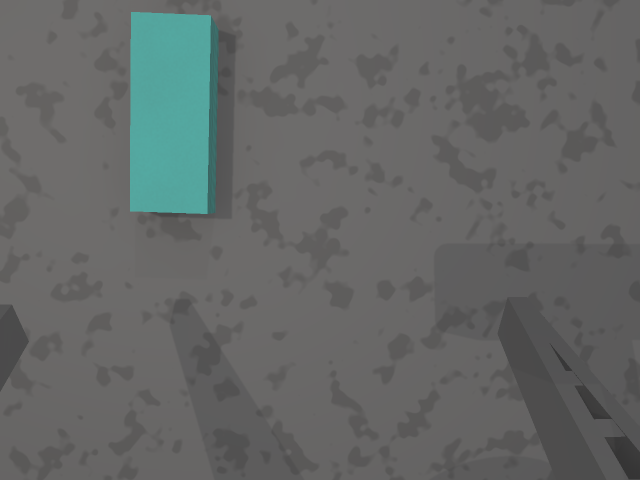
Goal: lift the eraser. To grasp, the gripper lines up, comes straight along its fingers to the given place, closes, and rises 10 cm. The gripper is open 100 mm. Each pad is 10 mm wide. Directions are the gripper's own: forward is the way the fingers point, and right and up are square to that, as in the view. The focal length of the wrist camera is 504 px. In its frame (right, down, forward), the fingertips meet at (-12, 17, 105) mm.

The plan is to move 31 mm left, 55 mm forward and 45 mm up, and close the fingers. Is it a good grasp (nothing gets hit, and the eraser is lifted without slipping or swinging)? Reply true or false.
false

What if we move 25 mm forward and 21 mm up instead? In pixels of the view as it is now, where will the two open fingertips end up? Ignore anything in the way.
(43, 176) and (486, 172)

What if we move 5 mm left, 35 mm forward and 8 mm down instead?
(72, 256) and (438, 251)

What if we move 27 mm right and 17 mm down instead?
(168, 375) and (606, 367)

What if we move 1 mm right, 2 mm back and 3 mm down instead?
(24, 343) and (506, 335)

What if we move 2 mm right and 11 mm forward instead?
(54, 288) and (496, 281)
